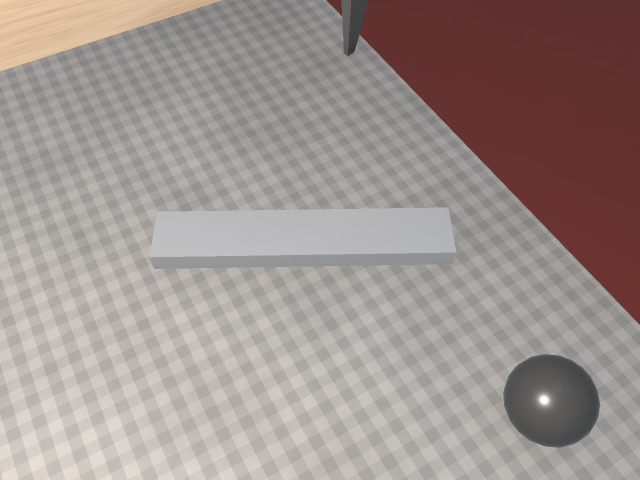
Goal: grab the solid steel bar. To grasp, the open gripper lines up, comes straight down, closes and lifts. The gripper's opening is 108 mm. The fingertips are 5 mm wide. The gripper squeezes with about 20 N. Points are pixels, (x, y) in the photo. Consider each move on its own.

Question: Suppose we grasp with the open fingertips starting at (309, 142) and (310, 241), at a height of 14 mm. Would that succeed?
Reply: No.

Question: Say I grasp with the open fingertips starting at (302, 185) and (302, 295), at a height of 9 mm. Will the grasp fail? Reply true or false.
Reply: false

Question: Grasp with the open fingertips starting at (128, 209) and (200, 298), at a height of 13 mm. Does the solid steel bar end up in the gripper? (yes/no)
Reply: no

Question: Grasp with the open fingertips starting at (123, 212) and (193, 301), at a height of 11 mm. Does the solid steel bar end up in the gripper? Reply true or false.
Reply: false

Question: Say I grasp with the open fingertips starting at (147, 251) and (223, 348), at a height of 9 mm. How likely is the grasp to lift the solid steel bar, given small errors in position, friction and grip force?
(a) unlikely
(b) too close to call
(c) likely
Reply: a

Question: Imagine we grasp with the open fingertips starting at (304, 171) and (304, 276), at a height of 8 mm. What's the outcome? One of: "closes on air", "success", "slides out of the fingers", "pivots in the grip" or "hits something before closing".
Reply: success

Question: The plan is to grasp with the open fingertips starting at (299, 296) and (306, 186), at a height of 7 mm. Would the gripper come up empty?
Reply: No

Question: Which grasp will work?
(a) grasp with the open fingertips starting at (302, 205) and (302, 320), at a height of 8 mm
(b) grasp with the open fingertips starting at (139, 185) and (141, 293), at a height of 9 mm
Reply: (a)

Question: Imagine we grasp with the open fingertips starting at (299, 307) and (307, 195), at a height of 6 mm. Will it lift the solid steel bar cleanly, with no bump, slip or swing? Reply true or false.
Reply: true
